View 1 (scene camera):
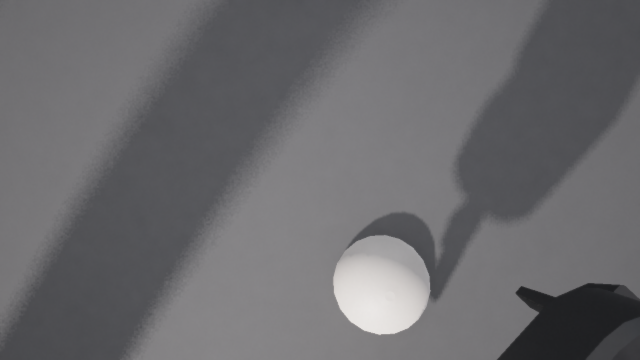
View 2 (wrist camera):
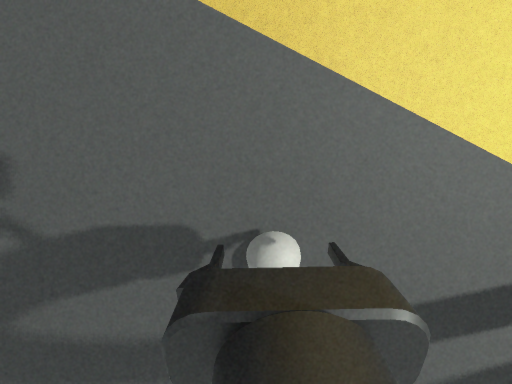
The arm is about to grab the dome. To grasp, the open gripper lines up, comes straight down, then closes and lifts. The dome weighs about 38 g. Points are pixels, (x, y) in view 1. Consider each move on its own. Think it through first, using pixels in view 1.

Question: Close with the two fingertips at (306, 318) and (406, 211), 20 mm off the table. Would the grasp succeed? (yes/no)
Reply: Way in: clear.
The fingers overlap it by 6 mm from their tips.
They meet a corner or a slope.
That's too steep for friction to hold.
Answer: no

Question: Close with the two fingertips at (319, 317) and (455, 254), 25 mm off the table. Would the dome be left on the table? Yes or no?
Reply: Way in: clear.
The fingers overlap it by 6 mm from their tips.
They meet a corner or a slope.
That's too steep for friction to hold.
Answer: Yes

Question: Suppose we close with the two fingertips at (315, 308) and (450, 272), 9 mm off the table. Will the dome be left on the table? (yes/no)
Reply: Way in: clear.
The fingers overlap it by 22 mm from their tips.
Width at the pads: 58 mm
Once gripped, the pads press on it about 20° from head-on.
Weight: about 38 g
Center of mass: (383, 287), 2 mm horizontally from the middle of where it's gripped
The pads can hold that.
Answer: no
